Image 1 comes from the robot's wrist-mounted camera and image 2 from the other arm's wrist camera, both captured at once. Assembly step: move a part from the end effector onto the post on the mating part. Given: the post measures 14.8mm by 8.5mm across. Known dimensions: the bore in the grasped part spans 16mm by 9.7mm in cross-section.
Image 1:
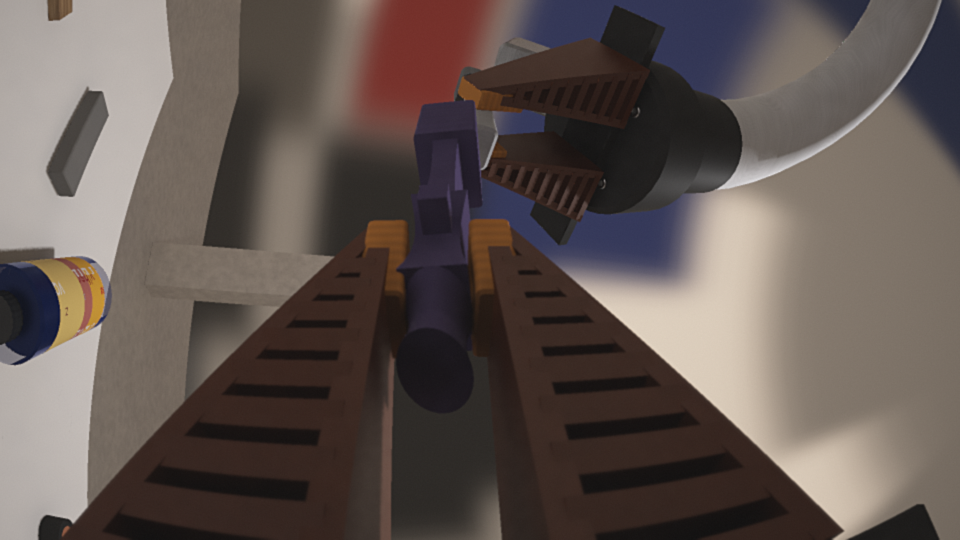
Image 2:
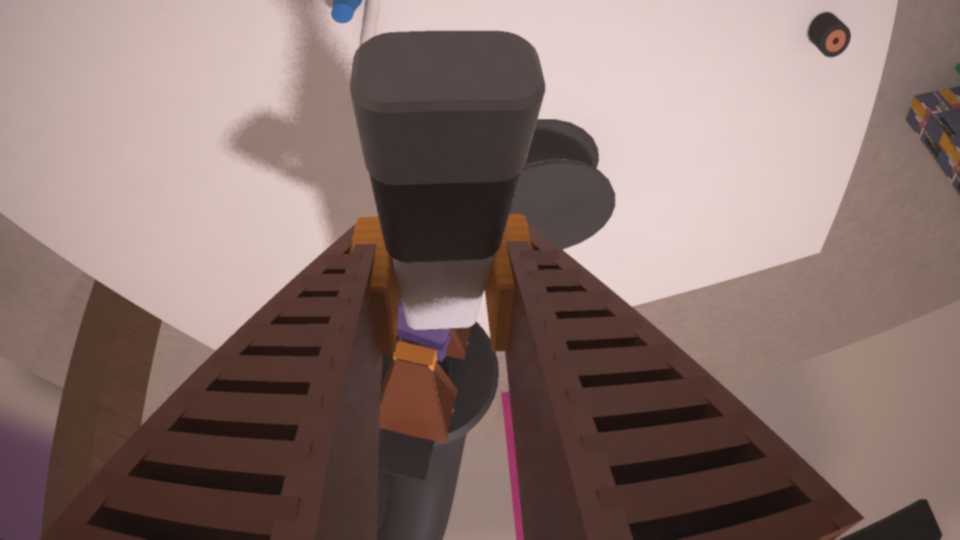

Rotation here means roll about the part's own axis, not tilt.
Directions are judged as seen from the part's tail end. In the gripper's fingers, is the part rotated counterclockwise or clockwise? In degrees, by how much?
Counterclockwise, 7°
